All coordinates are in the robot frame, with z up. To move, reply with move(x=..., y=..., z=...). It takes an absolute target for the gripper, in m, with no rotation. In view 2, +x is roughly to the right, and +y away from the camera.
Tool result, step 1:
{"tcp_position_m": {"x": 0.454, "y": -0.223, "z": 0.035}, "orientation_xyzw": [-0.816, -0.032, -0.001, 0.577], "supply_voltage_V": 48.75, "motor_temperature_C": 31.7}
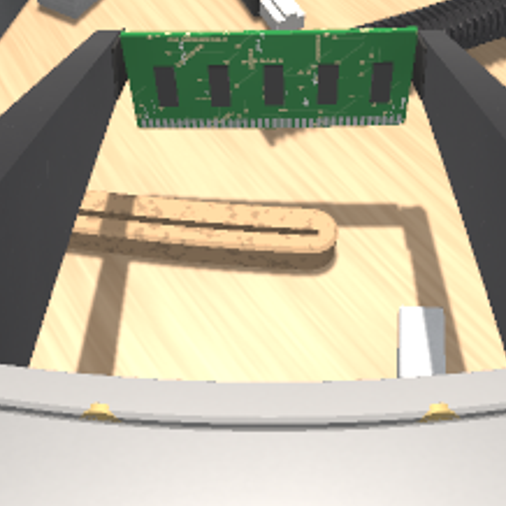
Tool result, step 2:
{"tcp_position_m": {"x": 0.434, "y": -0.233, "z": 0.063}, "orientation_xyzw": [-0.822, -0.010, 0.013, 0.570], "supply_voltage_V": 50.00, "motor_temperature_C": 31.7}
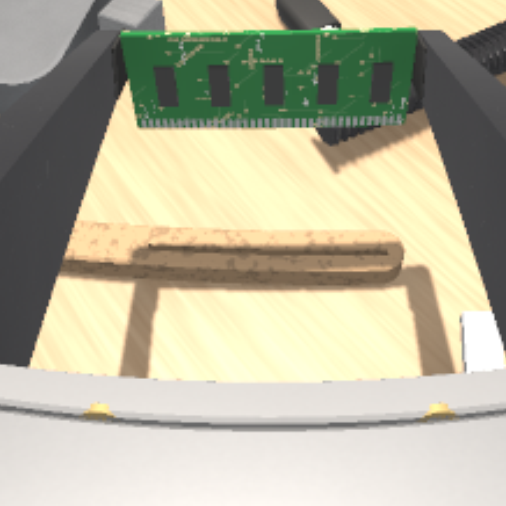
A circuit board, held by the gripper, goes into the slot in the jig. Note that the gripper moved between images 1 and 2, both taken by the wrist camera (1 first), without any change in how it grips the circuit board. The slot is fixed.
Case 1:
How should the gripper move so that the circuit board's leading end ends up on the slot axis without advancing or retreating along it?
move(x=0.433, y=-0.245, z=0.063)
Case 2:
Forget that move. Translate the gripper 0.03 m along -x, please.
move(x=0.404, y=-0.233, z=0.063)
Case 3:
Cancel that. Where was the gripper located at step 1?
{"x": 0.454, "y": -0.223, "z": 0.035}
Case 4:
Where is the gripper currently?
{"x": 0.434, "y": -0.233, "z": 0.063}
